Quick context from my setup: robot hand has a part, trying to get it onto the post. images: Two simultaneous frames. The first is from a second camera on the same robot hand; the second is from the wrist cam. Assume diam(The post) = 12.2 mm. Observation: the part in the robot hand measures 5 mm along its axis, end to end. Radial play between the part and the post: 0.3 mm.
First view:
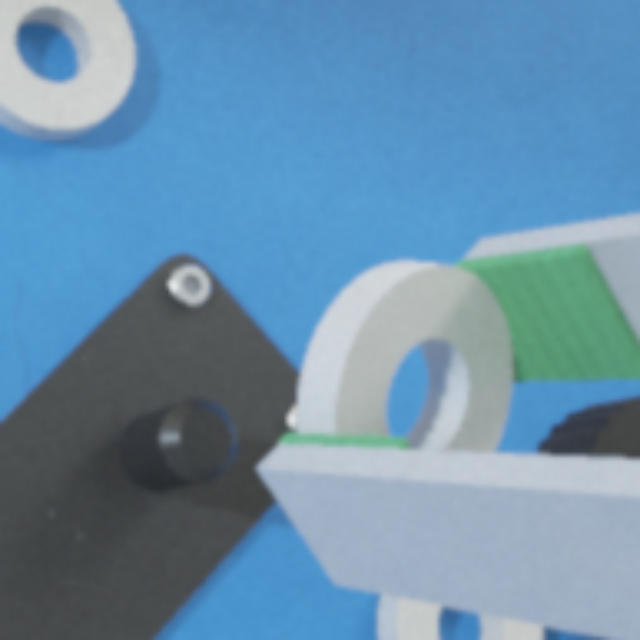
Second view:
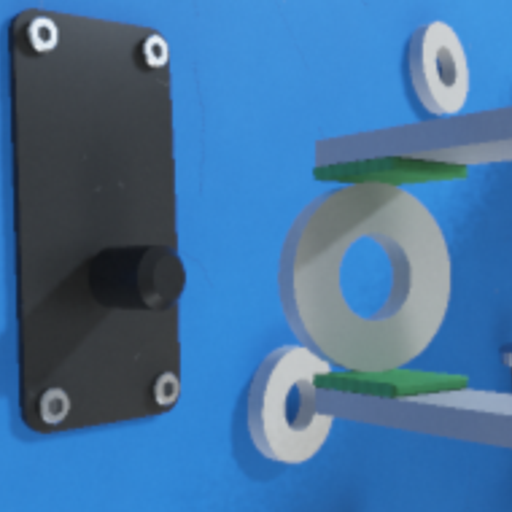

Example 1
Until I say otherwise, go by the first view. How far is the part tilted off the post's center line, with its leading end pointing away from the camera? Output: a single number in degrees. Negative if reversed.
-11
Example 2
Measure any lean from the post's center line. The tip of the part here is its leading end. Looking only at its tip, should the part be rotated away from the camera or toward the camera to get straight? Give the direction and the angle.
Away from the camera, 11°
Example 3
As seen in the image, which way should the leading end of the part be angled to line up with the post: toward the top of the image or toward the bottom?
bottom
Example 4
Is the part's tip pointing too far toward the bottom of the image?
No
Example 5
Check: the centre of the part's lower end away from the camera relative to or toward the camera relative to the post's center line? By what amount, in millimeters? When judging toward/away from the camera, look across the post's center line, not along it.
0 mm
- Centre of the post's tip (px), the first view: (206, 438)
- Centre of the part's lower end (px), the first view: (387, 390)
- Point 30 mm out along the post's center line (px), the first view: (327, 406)
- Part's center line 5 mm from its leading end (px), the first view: (426, 398)
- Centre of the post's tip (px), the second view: (169, 277)
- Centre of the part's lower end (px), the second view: (357, 277)
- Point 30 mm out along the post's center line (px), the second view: (298, 277)
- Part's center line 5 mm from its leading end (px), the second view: (375, 277)
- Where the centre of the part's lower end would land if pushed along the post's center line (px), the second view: (169, 277)
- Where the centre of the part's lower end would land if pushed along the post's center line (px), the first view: (205, 438)
